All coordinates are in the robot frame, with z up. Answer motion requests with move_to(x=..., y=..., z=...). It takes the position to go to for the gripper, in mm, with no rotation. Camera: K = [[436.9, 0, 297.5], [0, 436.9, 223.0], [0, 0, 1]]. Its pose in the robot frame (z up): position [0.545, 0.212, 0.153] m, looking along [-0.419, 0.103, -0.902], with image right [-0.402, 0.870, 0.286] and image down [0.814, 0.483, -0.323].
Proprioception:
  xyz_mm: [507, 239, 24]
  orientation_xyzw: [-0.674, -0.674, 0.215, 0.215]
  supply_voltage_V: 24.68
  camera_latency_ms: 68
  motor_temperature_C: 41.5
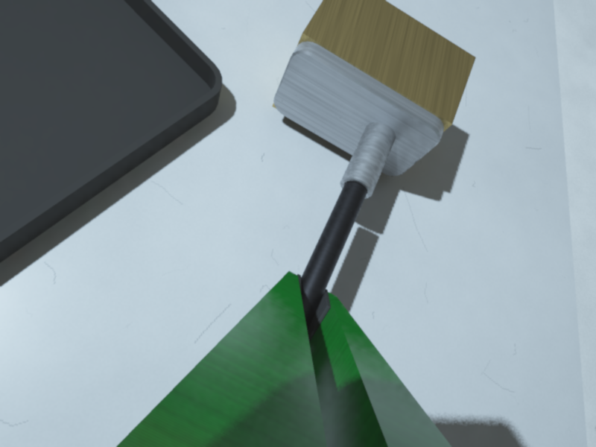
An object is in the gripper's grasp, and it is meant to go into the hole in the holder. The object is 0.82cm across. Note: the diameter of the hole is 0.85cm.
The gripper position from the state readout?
[507, 239, 24]
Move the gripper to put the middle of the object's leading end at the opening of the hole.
move_to(x=505, y=240, z=21)
